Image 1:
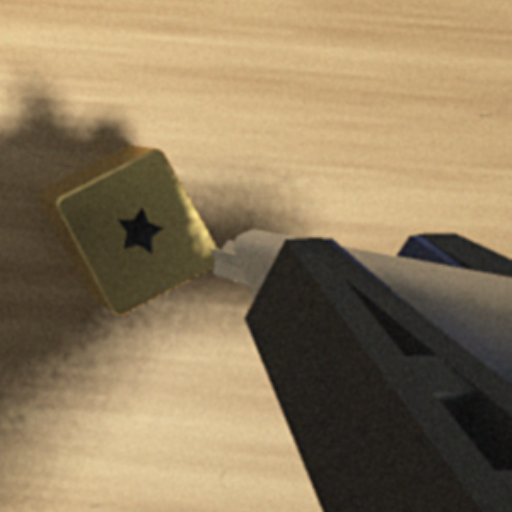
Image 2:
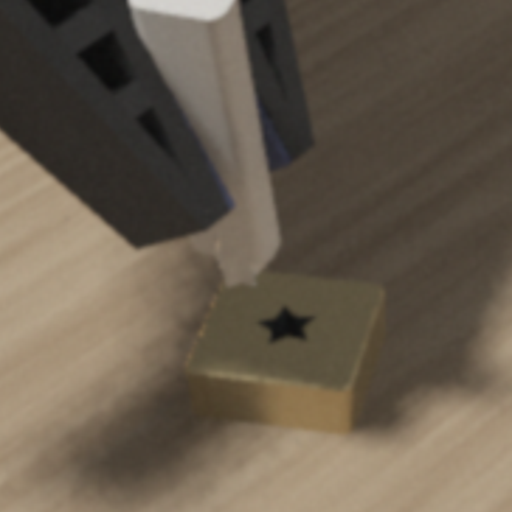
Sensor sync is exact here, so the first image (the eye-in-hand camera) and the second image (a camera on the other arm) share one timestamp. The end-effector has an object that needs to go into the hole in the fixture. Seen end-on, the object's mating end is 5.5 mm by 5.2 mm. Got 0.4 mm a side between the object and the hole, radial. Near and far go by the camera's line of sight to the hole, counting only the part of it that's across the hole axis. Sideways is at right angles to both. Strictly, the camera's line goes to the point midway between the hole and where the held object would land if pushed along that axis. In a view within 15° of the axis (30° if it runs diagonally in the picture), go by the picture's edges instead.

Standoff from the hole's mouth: 11 mm
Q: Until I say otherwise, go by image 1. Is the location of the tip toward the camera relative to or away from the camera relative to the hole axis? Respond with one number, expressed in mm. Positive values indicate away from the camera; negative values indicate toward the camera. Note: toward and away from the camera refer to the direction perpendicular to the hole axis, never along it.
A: 5
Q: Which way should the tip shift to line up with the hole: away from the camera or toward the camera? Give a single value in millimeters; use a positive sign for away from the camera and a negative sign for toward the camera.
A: -5
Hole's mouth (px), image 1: (139, 231)
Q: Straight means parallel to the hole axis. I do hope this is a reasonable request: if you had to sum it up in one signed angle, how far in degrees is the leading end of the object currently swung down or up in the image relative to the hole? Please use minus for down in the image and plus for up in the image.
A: -6°
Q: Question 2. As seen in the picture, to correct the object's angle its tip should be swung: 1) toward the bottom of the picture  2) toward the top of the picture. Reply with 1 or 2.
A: 2
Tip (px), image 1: (225, 260)
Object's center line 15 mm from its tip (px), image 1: (350, 294)
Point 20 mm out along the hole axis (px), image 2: (274, 188)
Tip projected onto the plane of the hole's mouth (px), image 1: (172, 239)
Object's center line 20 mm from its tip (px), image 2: (214, 142)
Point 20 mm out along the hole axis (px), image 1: (240, 272)
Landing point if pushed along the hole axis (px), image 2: (250, 344)
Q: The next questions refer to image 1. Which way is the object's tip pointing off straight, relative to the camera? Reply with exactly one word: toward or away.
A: toward
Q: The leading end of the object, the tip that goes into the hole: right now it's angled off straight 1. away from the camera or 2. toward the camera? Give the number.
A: 2
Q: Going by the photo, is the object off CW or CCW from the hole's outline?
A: It's off 8° CW.
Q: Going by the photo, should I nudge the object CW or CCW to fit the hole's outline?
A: Nudge it 8° CCW.
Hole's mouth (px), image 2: (286, 325)
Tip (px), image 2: (242, 272)
